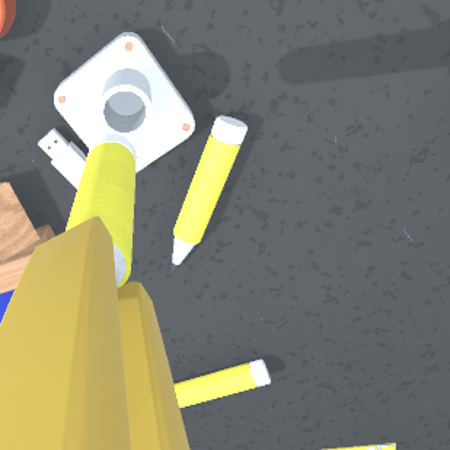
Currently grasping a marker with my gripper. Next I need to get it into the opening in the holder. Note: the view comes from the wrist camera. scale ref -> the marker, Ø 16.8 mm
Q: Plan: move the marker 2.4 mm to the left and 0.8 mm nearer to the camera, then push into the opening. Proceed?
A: Not yet. That move goes the wrong way. Move the marker 2.4 mm to the right and 0.8 mm nearer to the camera. Then guide it straight in.
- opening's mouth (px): [124, 112]
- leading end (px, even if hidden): [112, 156]
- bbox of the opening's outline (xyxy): [103, 90, 146, 132]
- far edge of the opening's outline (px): [121, 132]
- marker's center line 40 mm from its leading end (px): [104, 206]
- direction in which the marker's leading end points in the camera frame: [0.09, -0.49, 0.87]
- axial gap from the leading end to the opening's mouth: 51.3 mm
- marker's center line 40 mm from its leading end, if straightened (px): [104, 208]
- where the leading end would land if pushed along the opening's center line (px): [118, 113]
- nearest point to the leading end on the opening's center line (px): [119, 154]
